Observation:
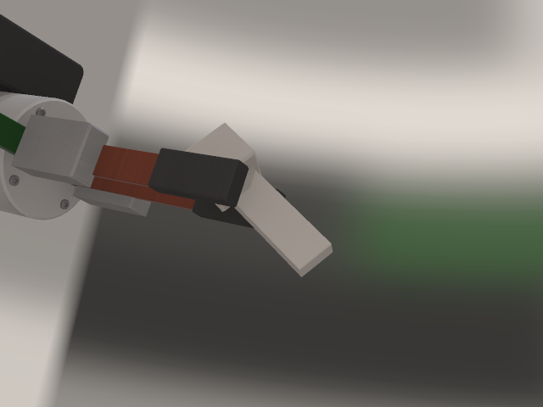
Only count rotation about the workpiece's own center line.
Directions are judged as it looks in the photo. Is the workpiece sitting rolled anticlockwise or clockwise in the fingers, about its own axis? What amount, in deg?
20° clockwise
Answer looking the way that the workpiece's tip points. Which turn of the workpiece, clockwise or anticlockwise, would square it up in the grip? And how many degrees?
20° clockwise
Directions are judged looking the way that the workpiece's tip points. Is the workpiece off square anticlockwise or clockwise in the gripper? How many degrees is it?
20° anticlockwise
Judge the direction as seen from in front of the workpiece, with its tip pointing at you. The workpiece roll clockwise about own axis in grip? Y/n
yes
